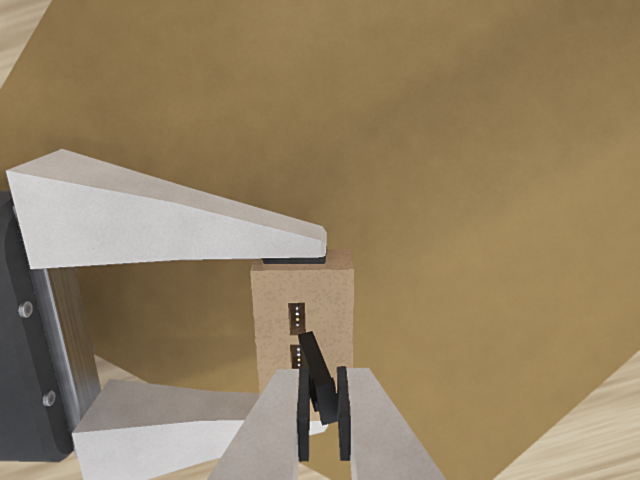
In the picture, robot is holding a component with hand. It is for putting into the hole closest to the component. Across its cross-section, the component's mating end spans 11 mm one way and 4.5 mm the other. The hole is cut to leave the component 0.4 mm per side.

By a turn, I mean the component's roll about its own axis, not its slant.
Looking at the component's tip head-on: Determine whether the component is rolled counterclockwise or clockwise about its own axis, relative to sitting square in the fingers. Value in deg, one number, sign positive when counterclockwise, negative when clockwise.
-7

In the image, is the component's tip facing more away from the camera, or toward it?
away

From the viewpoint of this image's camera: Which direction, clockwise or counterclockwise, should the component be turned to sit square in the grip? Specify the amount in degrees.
clockwise, 7°

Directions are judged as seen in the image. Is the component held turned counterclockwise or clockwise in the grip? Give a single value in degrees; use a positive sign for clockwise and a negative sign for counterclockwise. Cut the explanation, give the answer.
-7

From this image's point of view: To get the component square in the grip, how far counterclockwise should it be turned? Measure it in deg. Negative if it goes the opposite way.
-7
